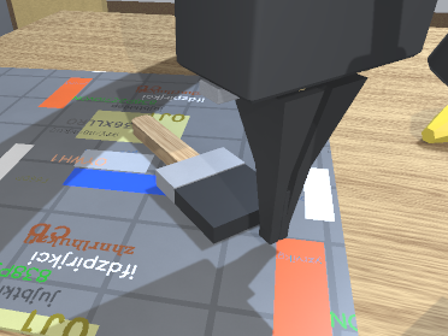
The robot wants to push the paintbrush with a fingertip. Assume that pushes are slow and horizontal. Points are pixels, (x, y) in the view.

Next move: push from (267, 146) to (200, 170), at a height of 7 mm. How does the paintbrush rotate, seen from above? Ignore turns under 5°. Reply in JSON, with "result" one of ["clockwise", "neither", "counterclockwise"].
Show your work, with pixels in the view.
In the view, it goes mostly left.
The center of mass is at (197, 172).
The push's line passes through the center of mass.
Pushing left, through the center of mass, slides it with almost no turn.
Answer: {"result": "neither"}
